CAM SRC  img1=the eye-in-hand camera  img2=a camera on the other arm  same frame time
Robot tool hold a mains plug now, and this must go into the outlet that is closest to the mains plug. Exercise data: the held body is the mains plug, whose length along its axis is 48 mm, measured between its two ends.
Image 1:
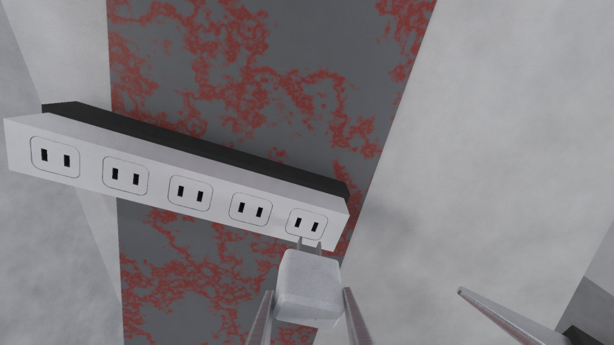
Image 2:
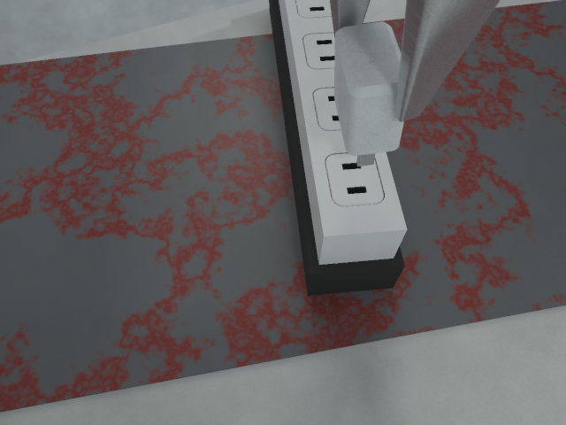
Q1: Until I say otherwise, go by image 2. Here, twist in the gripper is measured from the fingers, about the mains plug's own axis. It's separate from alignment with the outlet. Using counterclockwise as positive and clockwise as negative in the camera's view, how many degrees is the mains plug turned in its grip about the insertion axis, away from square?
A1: -19°
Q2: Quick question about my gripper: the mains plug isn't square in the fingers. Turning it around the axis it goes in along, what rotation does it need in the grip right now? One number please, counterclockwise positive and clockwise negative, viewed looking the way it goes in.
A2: 19°
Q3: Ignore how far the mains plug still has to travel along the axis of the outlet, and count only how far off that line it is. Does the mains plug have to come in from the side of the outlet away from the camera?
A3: No
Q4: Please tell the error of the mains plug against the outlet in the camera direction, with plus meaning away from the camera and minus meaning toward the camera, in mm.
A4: -1 mm
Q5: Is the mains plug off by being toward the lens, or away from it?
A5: Toward the lens, 1 mm.
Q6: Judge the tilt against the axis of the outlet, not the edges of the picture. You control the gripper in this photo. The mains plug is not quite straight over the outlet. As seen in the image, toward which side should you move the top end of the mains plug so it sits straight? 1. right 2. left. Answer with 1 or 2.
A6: 1
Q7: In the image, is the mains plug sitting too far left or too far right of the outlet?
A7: Right
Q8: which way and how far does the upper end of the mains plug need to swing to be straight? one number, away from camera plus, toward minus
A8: +2°
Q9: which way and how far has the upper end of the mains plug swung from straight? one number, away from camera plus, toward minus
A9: -2°
